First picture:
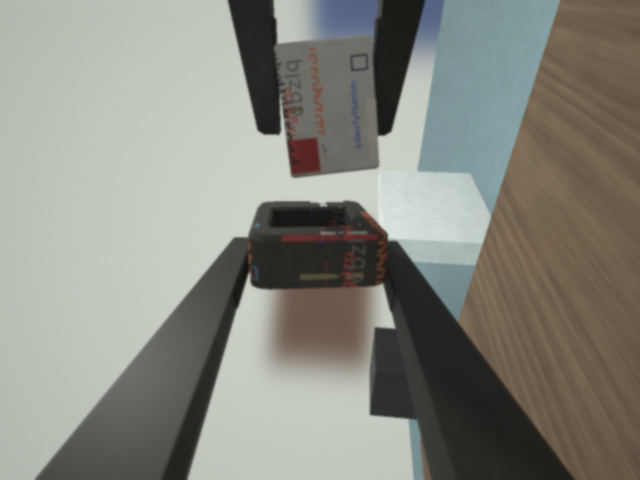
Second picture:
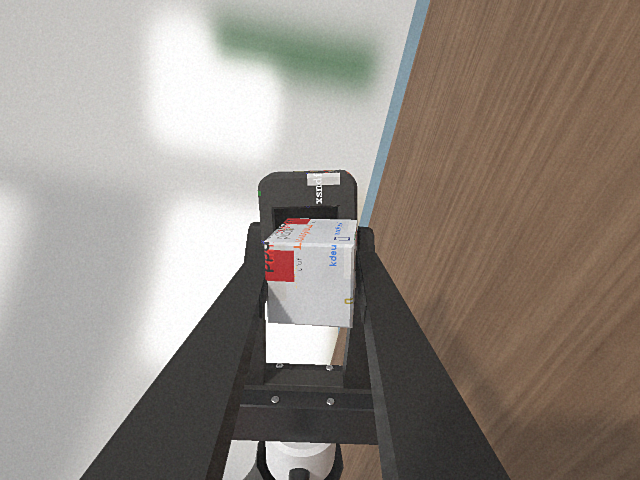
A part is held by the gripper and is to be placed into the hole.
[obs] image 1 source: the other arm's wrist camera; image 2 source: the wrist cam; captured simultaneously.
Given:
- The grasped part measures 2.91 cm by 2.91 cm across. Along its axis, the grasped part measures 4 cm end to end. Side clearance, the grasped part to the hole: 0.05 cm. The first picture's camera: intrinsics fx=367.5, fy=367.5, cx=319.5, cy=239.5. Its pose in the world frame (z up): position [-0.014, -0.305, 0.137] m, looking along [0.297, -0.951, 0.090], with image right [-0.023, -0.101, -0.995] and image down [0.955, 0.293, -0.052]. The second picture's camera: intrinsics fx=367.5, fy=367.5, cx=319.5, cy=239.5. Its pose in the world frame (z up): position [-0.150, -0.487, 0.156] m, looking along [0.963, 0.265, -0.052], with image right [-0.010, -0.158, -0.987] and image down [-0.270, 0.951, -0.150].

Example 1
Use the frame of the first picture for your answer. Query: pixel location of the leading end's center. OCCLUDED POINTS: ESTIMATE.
(331,169)
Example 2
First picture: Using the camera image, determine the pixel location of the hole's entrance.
(311,215)
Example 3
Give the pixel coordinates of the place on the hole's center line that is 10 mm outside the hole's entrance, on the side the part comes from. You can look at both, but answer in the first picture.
(311,189)
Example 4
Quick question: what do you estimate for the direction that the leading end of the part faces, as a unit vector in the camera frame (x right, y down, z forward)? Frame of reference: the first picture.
[0.11, 0.95, 0.29]
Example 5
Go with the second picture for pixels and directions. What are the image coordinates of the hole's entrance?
(307,239)
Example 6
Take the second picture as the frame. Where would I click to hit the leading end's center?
(322,251)
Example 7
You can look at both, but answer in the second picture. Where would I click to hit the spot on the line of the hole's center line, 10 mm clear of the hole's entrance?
(306,245)
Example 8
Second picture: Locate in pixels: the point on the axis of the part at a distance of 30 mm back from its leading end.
(312,276)
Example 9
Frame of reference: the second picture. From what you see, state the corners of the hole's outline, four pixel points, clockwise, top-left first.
(273,209), (338,207), (339,268), (277,270)
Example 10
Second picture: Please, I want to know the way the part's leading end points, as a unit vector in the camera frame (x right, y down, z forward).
[0.12, -0.26, 0.96]
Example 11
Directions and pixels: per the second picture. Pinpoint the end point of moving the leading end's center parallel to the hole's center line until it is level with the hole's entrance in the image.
(322,240)
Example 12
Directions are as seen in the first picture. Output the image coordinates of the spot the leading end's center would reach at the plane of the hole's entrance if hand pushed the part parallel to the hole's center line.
(330,216)
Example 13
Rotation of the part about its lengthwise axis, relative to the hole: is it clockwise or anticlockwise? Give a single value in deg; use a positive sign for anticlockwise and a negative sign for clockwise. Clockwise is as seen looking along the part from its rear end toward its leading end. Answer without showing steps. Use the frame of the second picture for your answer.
-2
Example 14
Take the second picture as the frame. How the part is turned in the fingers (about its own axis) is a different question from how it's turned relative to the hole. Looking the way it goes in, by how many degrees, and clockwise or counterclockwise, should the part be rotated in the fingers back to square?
It should be rotated 3° clockwise back to square.
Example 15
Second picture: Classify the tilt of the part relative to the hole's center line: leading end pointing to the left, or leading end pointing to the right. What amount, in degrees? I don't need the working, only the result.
Right, 7°
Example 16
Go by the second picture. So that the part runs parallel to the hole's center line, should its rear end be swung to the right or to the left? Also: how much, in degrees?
Right, 7°
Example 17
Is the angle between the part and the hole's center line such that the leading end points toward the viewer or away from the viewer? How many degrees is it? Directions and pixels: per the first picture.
0°
